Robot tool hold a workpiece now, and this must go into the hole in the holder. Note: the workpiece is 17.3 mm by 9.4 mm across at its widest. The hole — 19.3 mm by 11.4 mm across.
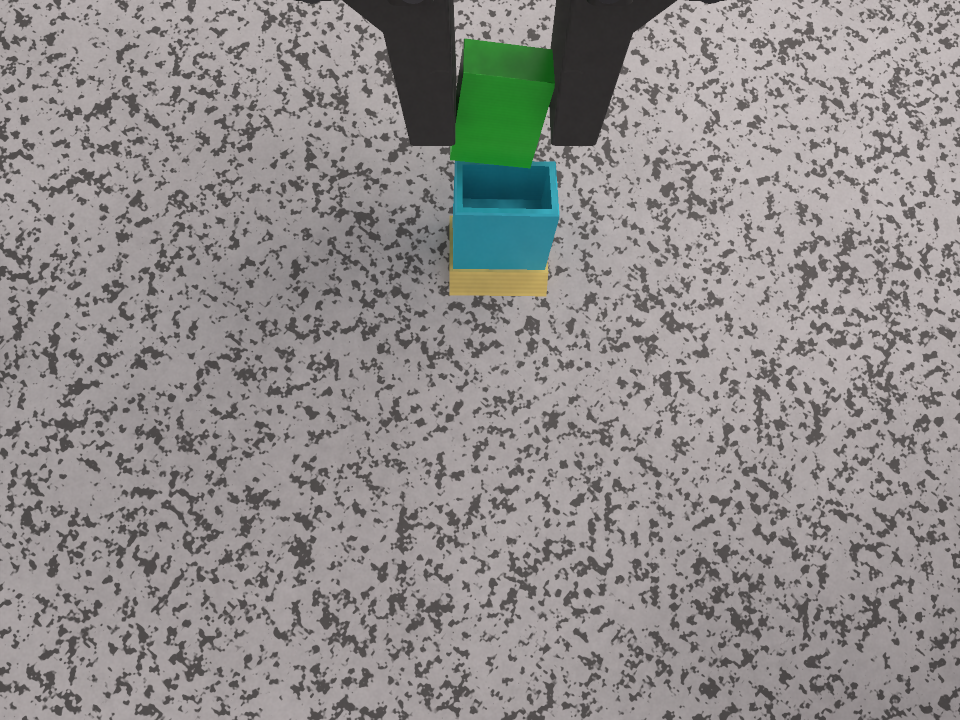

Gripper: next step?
Tilt the workpiece's back end 5 degrees left and 5 degrees closer to the camera, pivoting on its leading end. Shift the workpiece 4.6 mm right and 5.8 mm closer to the camera. Then push it straight in.
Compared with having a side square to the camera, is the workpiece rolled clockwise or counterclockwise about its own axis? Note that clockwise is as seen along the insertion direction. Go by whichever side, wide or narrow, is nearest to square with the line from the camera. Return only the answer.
counterclockwise
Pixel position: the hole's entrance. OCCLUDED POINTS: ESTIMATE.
[506, 186]
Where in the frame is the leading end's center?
[490, 148]
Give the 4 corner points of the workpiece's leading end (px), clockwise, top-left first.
[450, 128], [528, 136], [530, 168], [449, 160]
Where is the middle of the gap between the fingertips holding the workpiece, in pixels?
[502, 107]
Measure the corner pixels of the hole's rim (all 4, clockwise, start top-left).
[462, 164], [549, 166], [552, 209], [462, 207]
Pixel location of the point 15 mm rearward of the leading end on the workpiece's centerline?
[502, 93]
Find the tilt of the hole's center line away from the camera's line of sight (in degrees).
37
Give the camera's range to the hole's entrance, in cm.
15.9 cm
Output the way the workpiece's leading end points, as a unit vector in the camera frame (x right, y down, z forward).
[-0.15, 0.46, 0.87]
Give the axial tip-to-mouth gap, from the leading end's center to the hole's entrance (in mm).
4.8
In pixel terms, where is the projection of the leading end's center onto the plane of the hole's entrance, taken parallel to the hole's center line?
[488, 162]
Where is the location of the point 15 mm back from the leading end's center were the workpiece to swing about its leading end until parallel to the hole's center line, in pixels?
[495, 97]
